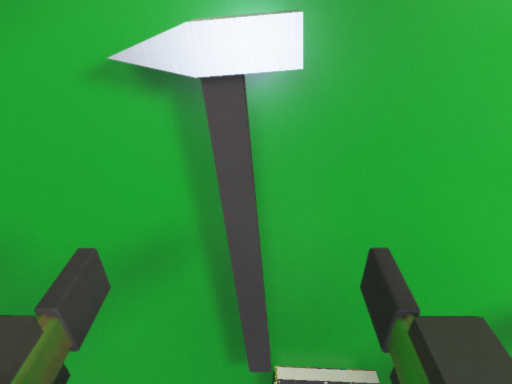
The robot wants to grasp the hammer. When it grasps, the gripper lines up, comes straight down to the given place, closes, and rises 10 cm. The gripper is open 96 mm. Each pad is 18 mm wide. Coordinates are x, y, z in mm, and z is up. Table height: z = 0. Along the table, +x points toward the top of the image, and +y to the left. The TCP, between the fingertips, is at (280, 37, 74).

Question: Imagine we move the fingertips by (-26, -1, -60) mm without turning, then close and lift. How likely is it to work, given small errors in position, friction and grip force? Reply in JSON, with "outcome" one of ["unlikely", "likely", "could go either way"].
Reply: {"outcome": "could go either way"}
